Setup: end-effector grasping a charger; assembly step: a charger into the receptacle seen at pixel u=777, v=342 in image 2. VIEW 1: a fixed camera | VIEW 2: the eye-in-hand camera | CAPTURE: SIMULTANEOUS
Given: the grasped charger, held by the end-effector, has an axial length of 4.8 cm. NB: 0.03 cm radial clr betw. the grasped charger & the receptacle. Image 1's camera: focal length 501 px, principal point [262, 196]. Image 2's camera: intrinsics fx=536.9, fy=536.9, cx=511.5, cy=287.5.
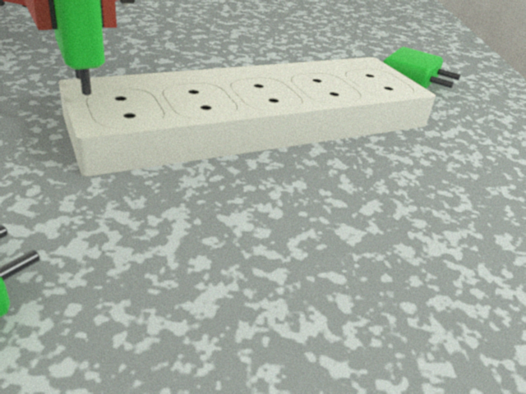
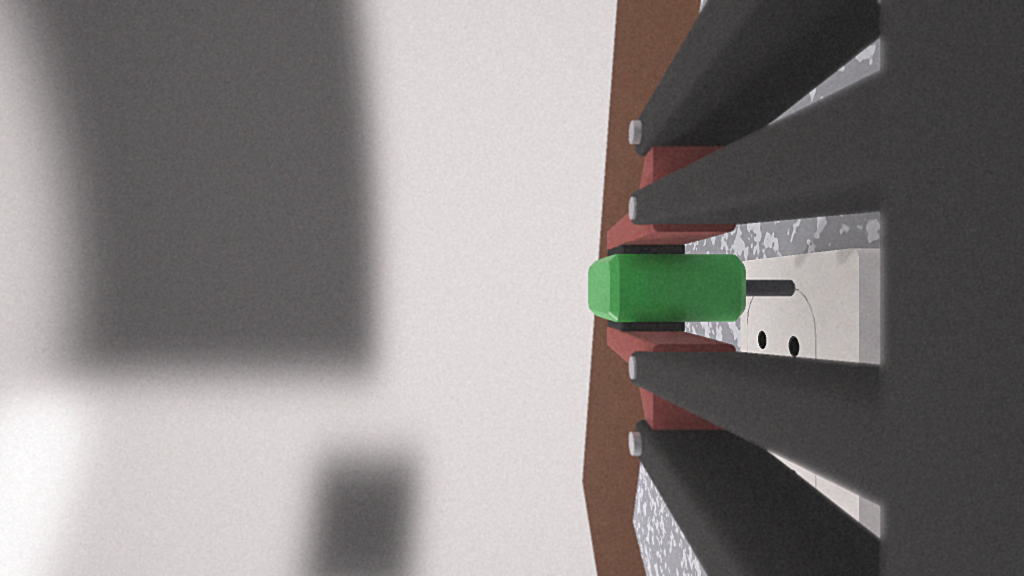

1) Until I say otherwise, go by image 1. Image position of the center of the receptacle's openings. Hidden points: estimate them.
[125, 106]

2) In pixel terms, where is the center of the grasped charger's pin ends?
[83, 85]

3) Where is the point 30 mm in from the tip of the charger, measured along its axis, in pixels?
[76, 21]

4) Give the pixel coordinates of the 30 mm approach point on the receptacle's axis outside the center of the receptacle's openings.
[121, 45]

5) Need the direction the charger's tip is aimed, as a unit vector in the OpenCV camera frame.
[-0.10, 0.81, 0.58]

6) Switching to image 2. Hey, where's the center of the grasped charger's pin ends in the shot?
[774, 288]

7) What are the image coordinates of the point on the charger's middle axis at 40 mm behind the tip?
[628, 287]

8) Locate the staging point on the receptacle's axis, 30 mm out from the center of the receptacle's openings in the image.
[676, 342]

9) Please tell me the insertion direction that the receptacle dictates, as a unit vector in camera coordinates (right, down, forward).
[1.00, 0.00, 0.00]

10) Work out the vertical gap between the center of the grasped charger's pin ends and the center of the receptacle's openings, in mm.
6.9 mm

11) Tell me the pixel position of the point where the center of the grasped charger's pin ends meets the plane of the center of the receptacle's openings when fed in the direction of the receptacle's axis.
[799, 288]

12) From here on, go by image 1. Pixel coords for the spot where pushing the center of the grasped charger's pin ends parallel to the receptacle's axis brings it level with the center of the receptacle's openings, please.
[85, 99]

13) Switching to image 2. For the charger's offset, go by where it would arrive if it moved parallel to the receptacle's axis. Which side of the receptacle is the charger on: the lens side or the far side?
the lens side

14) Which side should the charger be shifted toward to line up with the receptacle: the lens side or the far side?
the far side

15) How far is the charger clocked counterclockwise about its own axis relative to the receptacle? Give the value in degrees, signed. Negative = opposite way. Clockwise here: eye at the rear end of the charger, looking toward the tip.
0

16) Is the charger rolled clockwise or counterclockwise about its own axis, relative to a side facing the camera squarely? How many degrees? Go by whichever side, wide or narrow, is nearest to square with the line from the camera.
0 degrees

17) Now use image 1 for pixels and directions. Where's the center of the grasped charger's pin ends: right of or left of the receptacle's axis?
left
